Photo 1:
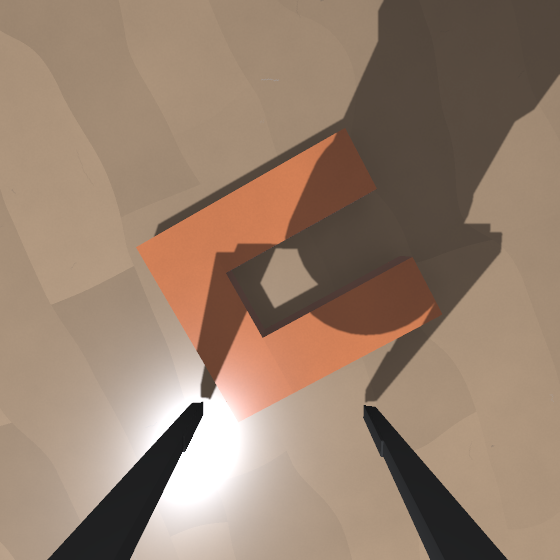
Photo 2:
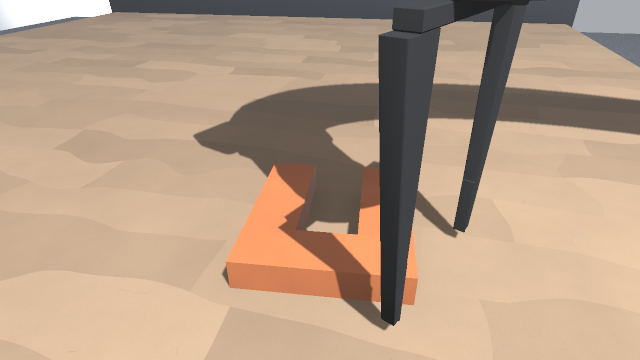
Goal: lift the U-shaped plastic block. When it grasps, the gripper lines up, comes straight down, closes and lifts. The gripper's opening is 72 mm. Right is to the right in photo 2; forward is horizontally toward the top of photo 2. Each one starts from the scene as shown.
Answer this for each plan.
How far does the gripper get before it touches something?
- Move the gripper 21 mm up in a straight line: All the way
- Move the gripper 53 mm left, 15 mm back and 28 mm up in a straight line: All the way
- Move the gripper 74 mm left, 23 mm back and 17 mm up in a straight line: About 27 mm
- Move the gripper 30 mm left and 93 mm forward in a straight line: About 15 mm
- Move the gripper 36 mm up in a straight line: All the way
